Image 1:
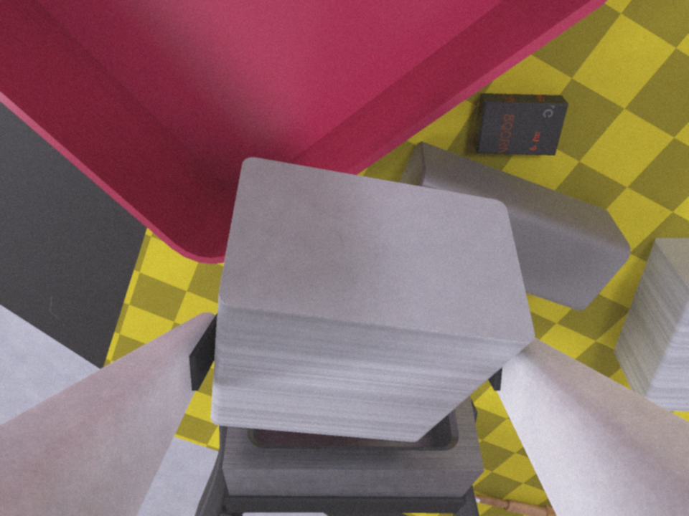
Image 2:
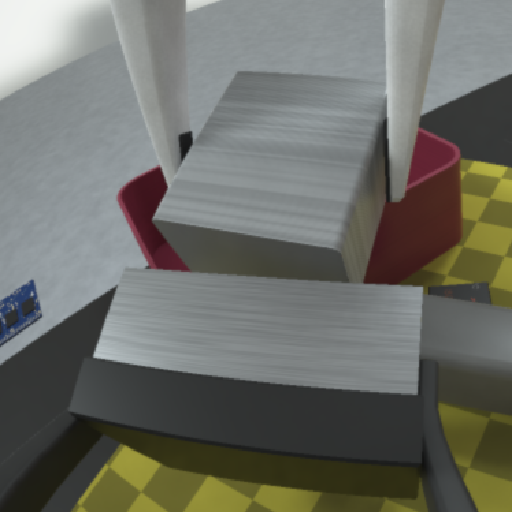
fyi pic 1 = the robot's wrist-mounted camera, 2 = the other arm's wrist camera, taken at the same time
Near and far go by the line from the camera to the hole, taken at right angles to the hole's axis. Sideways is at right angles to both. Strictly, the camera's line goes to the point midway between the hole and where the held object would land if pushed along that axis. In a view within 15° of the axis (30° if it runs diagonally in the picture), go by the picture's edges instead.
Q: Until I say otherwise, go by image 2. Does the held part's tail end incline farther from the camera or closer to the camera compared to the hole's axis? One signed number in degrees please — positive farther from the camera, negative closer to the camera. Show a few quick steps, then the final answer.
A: Leading end at x=254, y=265
50 mm back along its center line: x=306, y=138
If it were straight, that would be at x=290, y=145
The difference has a component of 12.4 px closer to the camera
At about 2.03 px/mm, that's 12.4 / 2.03 = 6.1 mm
Its tail end leans asin(6.1 / 50) = 7° that way, so its leading end points farther from the camera
Final answer: -7
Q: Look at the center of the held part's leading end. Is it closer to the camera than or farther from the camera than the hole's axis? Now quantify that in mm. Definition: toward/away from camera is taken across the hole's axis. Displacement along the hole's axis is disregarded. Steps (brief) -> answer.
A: Image 2: leading end at x=254, y=265, hole at x=283, y=327
Image 1: leading end at x=321, y=372, hole at x=353, y=384
Let g be the gap along the axis, d the offset away from image 2's camera, and s the offset to the right in image 2
s ≈ -12.0 mm
In image 2 it looks 16.0 mm out along the axis: 0.91 g - 0.41 d - 0.02 s = 16.0
In image 1 it looks 1.4 mm out along the axis: 0.46 g + 0.75 d + 0.48 s = 1.4
Solving: g = 16.9 mm, d = -0.8 mm
Final answer: 0.8 mm closer
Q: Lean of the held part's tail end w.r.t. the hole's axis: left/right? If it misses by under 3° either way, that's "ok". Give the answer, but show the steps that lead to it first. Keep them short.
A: Leading end at x=254, y=265
50 mm back along its center line: x=306, y=138
If it were straight, that would be at x=290, y=145
The difference has a component of 14.4 px right
At about 2.86 px/mm, that's 14.4 / 2.86 = 5.0 mm
Its tail end leans asin(5.0 / 50) = 6° that way, so its leading end points left
Final answer: Right
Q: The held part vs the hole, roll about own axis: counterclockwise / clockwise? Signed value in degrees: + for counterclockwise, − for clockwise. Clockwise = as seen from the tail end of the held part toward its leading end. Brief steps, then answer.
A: Across its leading end, its midline runs from x=173, y=249 to x=349, y=282
Matched to the hole, that would run from x=172, y=248 to x=349, y=283
So it's rolled about 1° clockwise
Final answer: -1
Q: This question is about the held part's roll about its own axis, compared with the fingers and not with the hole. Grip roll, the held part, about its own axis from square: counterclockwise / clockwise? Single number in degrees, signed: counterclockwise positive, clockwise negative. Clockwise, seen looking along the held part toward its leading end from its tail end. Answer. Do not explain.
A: -1
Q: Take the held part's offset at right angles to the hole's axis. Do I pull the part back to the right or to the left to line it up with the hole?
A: right
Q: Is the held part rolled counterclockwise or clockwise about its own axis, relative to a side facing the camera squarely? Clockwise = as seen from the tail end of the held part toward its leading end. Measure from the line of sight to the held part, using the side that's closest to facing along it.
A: Clockwise
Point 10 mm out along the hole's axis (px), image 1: x=356, y=370
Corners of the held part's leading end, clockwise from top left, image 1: x=228, y=307, x=413, y=330, x=421, y=442, x=209, y=424
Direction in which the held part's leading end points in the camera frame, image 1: [-0.22, 0.57, 0.79]
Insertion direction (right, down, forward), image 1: [-0.09, 0.65, 0.76]
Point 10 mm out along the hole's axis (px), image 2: x=289, y=296
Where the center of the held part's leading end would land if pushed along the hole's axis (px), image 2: x=241, y=316
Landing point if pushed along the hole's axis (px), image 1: x=318, y=398
